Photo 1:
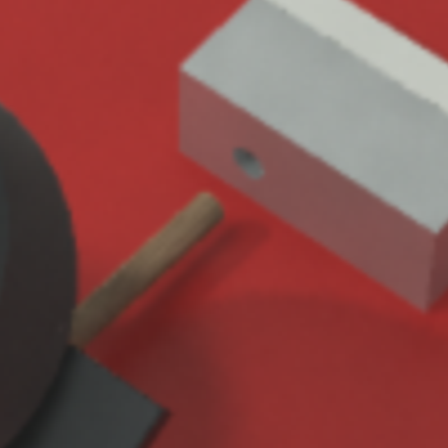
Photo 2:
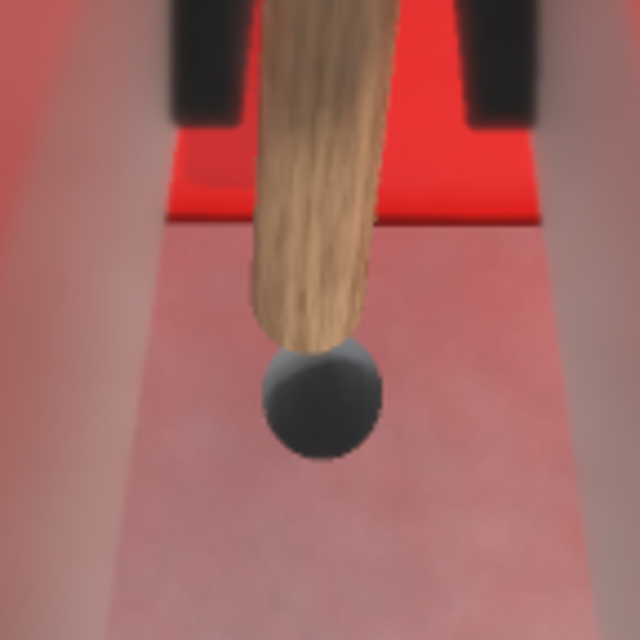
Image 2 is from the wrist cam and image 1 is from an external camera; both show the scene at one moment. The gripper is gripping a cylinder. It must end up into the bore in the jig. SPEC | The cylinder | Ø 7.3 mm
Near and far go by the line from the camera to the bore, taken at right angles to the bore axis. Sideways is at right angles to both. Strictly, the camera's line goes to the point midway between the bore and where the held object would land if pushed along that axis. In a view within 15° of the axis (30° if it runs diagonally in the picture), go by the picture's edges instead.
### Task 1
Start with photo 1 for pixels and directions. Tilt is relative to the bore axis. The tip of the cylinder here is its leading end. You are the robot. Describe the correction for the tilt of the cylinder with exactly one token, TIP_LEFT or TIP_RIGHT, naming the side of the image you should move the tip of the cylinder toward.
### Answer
TIP_LEFT
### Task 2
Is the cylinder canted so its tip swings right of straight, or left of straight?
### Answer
Right
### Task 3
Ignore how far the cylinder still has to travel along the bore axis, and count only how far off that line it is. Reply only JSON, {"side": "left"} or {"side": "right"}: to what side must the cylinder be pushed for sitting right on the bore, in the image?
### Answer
{"side": "left"}
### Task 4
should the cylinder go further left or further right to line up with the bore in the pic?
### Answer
further left
